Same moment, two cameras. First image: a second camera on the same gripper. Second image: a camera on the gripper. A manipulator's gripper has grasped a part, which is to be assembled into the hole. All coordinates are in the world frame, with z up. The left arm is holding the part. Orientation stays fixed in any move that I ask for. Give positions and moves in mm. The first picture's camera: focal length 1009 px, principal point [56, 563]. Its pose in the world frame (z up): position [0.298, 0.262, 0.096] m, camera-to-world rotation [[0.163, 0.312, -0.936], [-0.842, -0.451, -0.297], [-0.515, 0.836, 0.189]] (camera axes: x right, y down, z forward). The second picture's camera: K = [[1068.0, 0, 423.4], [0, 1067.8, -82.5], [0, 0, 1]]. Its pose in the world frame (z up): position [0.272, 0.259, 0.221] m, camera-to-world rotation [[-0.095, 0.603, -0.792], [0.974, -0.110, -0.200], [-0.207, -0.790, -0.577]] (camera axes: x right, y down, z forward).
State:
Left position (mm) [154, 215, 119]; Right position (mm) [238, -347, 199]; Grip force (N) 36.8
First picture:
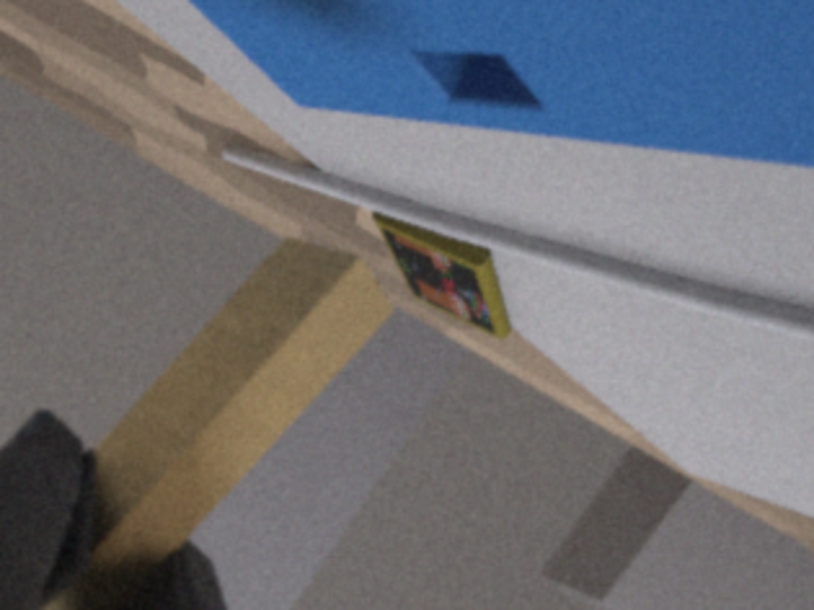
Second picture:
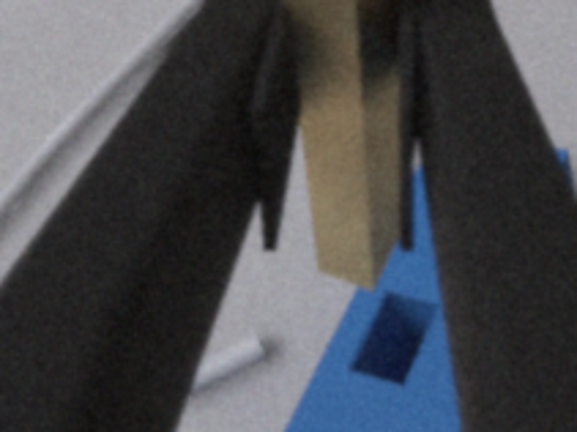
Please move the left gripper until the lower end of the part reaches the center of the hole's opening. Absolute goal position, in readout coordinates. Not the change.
[153, 213, 89]
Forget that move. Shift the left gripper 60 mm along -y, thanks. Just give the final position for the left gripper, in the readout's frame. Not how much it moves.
[154, 155, 119]
